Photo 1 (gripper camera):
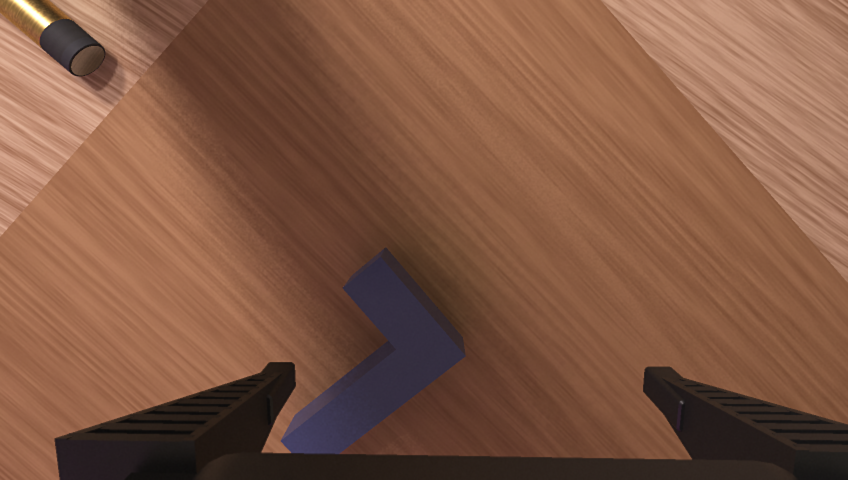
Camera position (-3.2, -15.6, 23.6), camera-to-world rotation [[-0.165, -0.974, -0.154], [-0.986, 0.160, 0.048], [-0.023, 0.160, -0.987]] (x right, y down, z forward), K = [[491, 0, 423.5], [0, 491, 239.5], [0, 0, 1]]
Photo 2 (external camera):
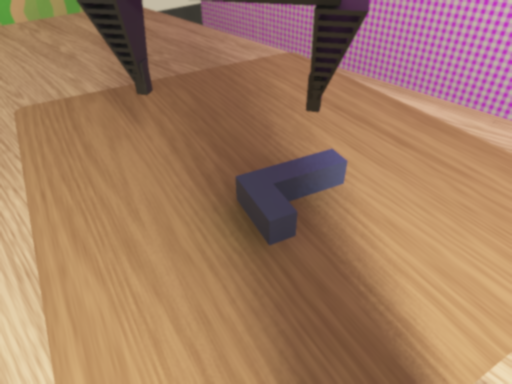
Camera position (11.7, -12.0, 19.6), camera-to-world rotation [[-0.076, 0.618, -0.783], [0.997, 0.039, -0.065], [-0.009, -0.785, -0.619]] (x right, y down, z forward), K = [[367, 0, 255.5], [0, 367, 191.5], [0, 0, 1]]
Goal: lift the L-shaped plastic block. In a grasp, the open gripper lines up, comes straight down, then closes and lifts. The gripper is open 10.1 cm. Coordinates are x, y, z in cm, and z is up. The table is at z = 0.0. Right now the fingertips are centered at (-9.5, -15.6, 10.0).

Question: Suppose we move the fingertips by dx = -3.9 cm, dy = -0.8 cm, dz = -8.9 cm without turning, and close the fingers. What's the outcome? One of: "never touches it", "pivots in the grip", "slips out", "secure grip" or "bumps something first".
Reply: bumps something first
